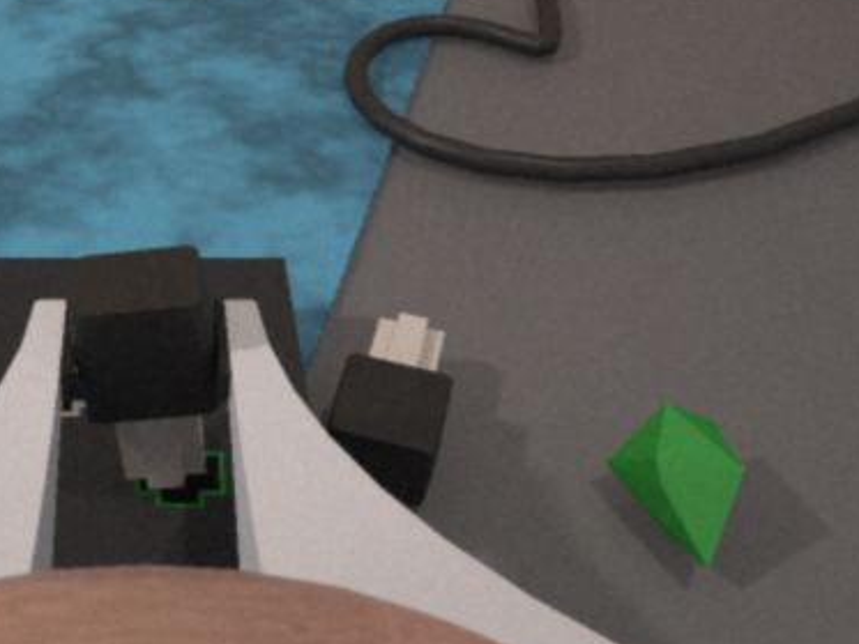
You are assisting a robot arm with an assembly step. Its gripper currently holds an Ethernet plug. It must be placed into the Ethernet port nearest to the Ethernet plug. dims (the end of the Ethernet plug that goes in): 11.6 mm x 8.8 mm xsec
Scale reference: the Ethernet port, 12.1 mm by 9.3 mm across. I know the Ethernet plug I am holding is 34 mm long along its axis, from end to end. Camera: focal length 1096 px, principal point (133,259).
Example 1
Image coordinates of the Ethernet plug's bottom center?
(165,460)
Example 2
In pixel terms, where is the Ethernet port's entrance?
(179,473)
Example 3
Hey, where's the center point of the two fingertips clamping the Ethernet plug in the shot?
(145,311)
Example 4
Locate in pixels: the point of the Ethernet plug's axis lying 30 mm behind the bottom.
(139,303)
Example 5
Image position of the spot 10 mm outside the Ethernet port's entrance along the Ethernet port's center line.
(180,426)
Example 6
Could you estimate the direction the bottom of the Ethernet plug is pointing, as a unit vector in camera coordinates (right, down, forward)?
[0.13, 0.80, 0.59]
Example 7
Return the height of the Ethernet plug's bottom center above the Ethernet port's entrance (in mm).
2.7 mm
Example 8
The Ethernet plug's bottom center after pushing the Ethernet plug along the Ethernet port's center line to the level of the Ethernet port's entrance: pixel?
(165,473)
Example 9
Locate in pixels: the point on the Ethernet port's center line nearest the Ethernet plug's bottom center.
(179,460)
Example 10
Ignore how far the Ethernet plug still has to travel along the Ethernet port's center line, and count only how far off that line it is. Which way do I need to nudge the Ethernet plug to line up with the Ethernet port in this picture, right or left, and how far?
Right, 2.1 mm
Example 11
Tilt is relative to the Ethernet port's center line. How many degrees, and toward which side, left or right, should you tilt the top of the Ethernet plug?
7 degrees, right
